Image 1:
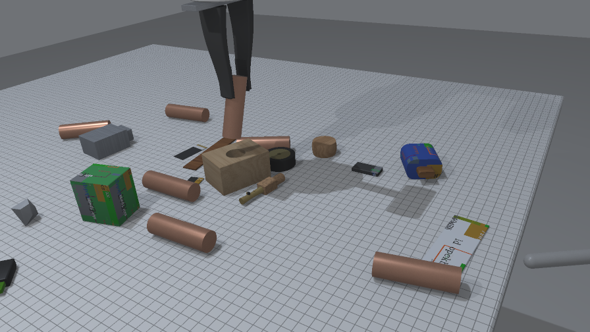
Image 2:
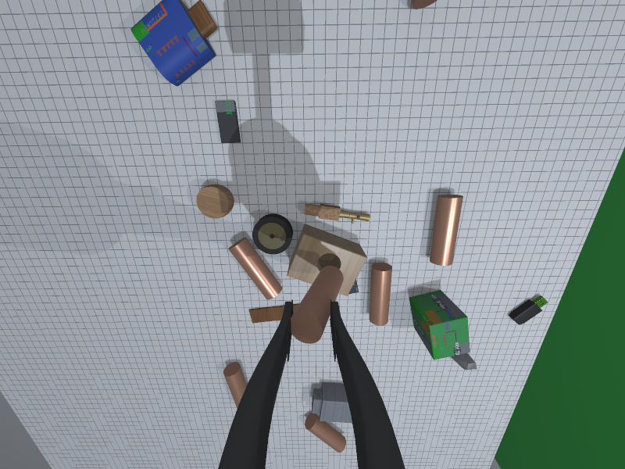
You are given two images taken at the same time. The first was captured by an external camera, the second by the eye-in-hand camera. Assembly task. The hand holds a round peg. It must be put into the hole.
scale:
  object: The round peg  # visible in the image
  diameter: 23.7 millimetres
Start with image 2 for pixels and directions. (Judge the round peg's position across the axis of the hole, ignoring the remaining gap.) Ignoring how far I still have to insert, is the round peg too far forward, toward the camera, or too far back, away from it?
It's too far back.
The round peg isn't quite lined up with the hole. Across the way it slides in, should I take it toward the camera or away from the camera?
toward
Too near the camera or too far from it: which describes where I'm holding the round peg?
Too far from it.
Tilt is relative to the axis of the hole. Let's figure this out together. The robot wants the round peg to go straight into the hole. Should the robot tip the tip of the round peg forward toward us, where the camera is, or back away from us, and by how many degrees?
Forward toward us, 3.7 degrees.
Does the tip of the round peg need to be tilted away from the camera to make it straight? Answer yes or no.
no
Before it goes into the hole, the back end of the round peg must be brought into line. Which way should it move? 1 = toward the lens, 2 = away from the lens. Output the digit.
2
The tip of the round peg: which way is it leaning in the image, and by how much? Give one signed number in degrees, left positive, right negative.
-17.3°
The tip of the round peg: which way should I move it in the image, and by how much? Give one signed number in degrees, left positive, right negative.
17.3°
